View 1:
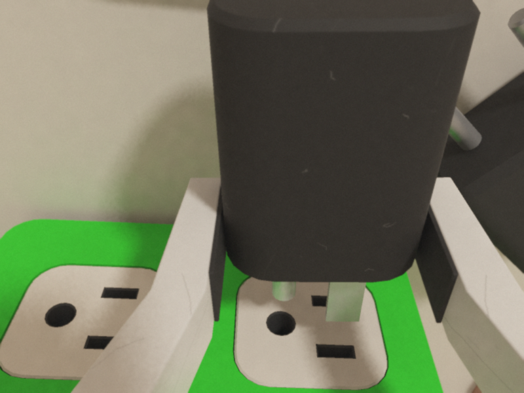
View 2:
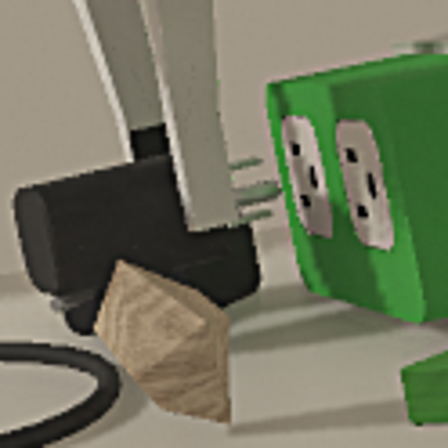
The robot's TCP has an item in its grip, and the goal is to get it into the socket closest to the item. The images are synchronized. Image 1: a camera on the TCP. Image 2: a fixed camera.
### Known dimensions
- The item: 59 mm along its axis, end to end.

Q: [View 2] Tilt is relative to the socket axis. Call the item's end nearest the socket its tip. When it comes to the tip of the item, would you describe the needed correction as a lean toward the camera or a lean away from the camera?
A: Toward
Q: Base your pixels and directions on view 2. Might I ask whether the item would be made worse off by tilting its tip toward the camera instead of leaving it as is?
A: No
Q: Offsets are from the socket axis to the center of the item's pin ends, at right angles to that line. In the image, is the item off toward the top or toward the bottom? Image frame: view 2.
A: Bottom
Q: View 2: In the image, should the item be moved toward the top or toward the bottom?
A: Top
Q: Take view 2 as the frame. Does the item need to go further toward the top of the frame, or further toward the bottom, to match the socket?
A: Further toward the top
